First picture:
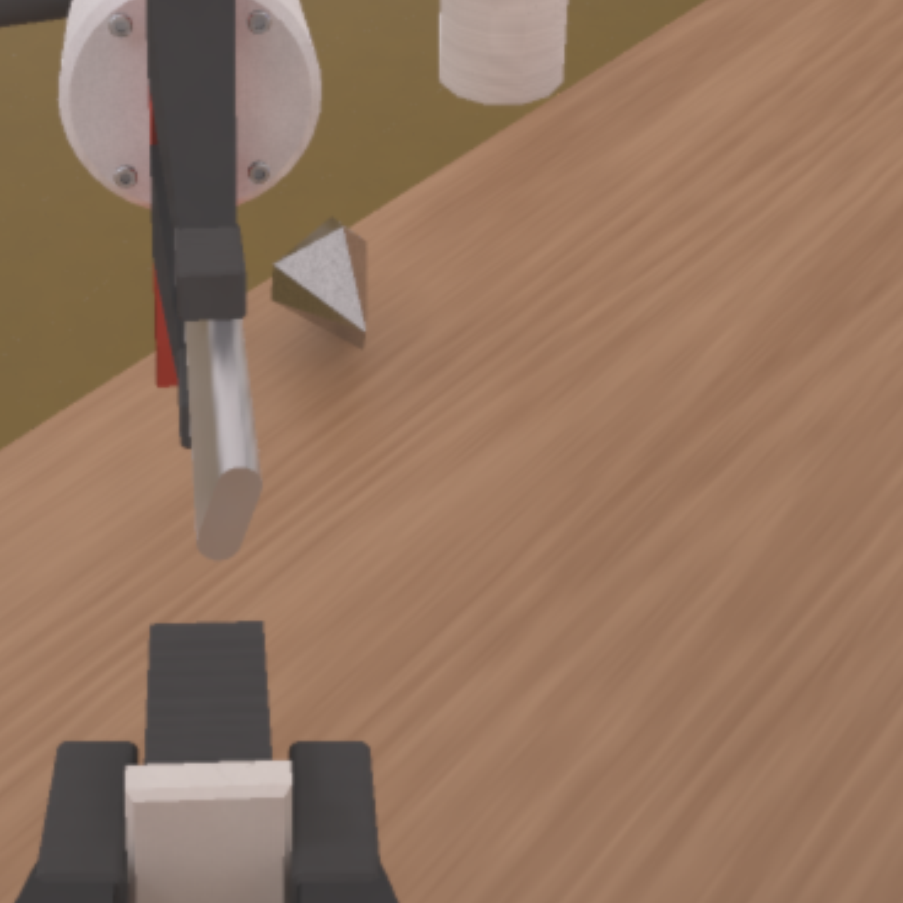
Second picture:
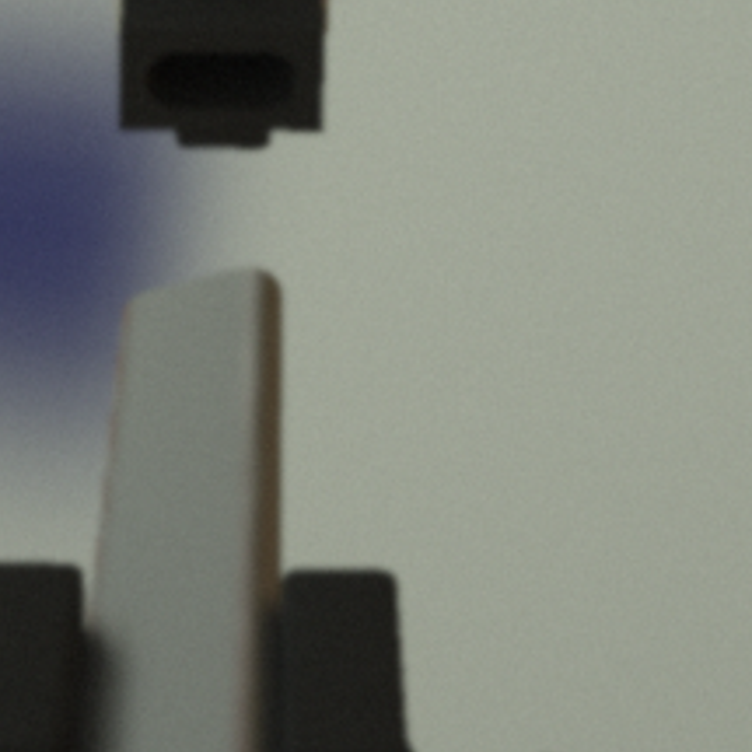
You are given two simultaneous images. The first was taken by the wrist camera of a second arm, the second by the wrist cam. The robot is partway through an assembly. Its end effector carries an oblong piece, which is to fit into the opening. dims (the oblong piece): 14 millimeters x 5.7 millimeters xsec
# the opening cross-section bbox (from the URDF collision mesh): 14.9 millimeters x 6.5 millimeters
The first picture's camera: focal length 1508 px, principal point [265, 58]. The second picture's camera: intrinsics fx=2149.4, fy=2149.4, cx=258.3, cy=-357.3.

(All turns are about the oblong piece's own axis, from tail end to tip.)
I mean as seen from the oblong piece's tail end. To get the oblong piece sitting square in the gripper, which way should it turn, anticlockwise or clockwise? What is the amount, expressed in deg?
18° clockwise
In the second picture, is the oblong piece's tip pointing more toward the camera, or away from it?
Away
